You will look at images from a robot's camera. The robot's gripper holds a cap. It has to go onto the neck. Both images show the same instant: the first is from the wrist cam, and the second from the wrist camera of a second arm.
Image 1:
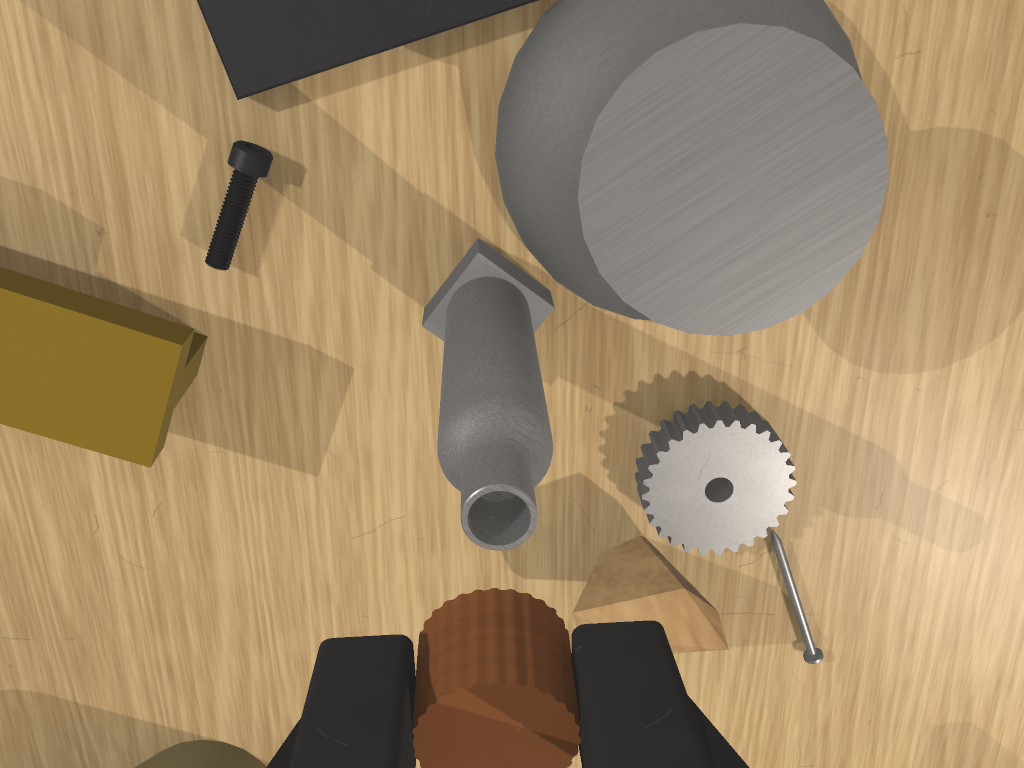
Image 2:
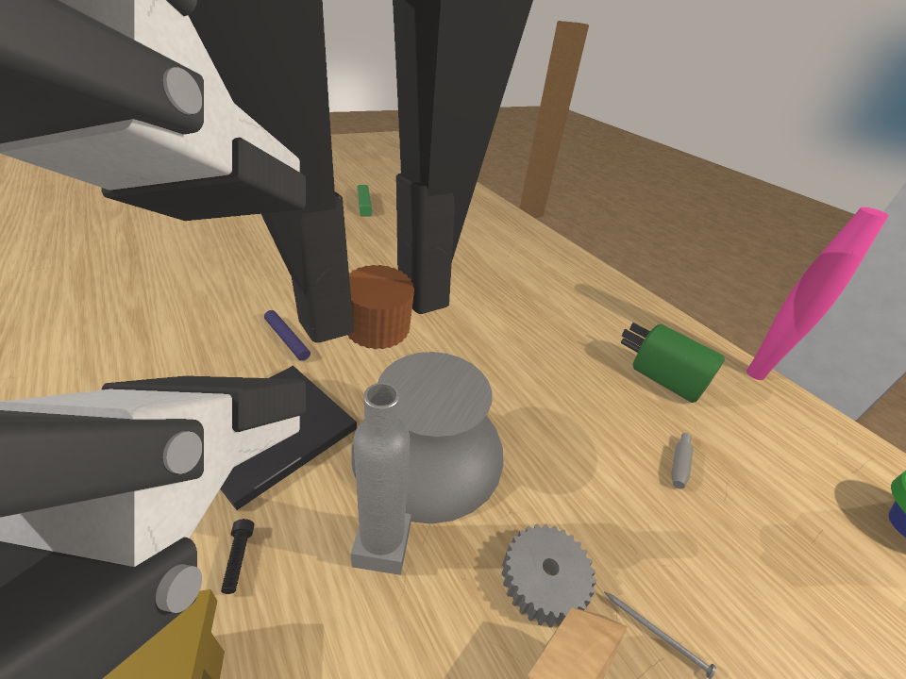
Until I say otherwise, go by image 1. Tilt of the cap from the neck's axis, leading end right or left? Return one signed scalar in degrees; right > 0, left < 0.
1
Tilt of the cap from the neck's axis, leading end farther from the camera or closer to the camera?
closer
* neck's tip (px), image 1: (499, 518)
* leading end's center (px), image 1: (494, 645)
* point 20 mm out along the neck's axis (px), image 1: (503, 598)
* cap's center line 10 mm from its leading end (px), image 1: (495, 710)
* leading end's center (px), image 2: (377, 325)
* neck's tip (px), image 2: (381, 394)
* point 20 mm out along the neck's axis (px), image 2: (381, 348)
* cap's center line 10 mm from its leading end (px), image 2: (378, 298)
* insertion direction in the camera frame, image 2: [-0.10, 0.77, 0.63]
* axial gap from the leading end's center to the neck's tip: 29.2 mm
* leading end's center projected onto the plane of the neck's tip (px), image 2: (377, 396)
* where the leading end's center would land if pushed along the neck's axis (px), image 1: (489, 519)
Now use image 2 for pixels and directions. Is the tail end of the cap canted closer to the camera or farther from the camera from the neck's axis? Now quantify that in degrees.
closer, 6°
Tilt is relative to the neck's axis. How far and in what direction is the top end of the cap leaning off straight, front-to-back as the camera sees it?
6° toward the camera
